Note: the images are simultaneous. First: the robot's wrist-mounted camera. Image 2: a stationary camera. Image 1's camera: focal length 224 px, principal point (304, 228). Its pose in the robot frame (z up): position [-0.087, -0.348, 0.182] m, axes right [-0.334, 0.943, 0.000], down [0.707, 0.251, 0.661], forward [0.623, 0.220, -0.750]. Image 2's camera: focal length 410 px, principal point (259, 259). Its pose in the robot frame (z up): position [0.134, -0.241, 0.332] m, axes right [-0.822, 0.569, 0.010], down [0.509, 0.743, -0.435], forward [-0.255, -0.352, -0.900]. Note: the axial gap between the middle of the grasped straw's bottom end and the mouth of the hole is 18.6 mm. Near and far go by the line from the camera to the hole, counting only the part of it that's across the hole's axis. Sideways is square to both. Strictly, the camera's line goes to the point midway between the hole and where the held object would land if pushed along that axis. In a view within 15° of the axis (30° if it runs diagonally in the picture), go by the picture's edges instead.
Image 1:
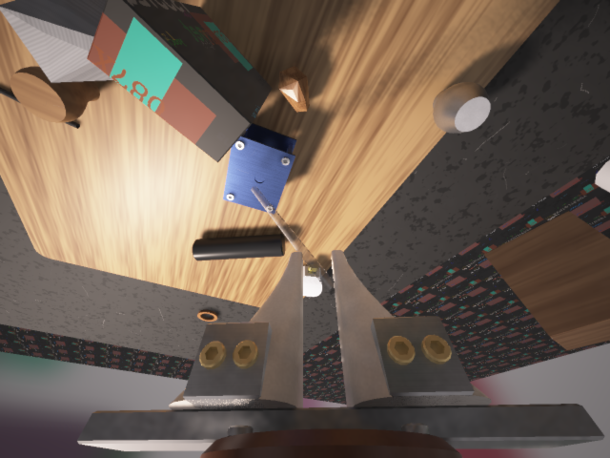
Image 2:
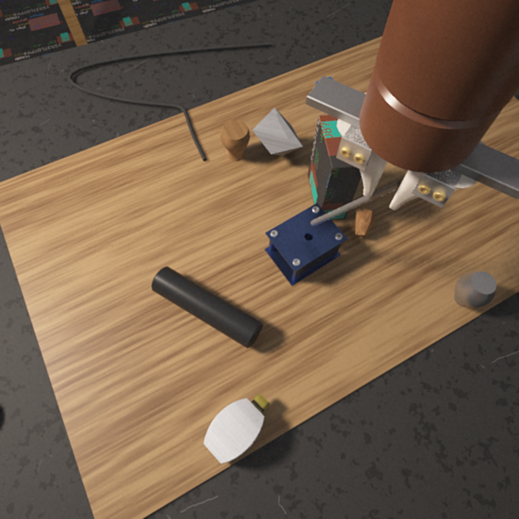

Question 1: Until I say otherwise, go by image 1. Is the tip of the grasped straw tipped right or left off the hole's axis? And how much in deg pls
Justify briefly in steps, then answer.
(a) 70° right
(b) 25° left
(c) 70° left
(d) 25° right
Tip at (254, 189)
50 mm back along its center line: (285, 228)
If it were straight, that would be at (238, 241)
The difference has a component of 41.2 px right
At about 1.96 px/mm, that's 41.2 / 1.96 = 21.0 mm
Its tail end leans asin(21.0 / 50) = 25° that way, so its tip points left
Answer: b

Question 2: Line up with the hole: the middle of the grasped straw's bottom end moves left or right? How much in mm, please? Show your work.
Tip at (254, 189), hole at (259, 179)
Gap along the axis ≈ 18.6 mm
Pushed straight in, it lands at (258, 176)
Its miss has a component of 1.3 px left
Scale that way ≈ 1.39 px/mm
Offset = 1.3 / 1.39 = 0.9 mm
Answer: right, 0.9 mm

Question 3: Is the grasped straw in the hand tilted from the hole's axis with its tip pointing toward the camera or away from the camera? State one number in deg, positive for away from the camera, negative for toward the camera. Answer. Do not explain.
15

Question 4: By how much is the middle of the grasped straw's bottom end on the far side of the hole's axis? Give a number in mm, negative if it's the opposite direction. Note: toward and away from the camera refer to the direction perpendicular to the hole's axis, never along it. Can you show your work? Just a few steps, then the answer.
Image 1: tip at (254, 189), hole at (259, 179)
Image 2: tip at (313, 223), hole at (308, 236)
Let g be the gap along the axis, d the offset away from image 1's camera, and s the offset to the right in image 1
s ≈ -1.0 mm
In image 1 it looks 7.6 mm out along the axis: 0.51 g + 0.86 d = 7.6
In image 2 it looks 11.3 mm out along the axis: 0.5 g - 0.63 d - 0.6 s = 11.3
Solving: g = 18.6 mm, d = -2.2 mm
Answer: -2.2
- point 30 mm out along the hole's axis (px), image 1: (252, 201)
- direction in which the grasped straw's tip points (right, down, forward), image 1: [-0.48, -0.53, 0.70]
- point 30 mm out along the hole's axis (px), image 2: (313, 217)
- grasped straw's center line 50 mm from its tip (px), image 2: (352, 205)
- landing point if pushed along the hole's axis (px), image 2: (310, 234)

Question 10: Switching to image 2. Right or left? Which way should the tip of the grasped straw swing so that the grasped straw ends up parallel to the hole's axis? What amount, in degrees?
right, 28°

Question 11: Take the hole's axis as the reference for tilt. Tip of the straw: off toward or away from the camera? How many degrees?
Away, 7°
